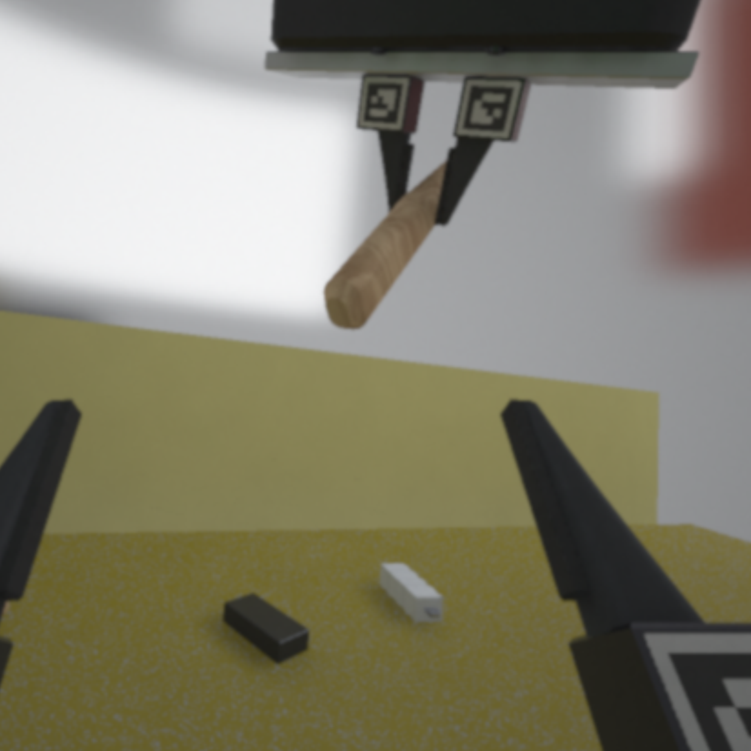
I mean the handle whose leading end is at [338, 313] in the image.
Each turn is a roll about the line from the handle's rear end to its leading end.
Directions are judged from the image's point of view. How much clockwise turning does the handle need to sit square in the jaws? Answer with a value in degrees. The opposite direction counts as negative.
17

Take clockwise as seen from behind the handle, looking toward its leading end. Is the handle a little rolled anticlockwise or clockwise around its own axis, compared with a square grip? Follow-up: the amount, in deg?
Clockwise, 17 degrees

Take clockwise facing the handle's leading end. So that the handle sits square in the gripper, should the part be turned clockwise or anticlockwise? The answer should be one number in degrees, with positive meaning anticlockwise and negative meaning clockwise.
-17

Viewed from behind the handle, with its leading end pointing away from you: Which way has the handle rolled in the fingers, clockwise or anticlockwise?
Clockwise
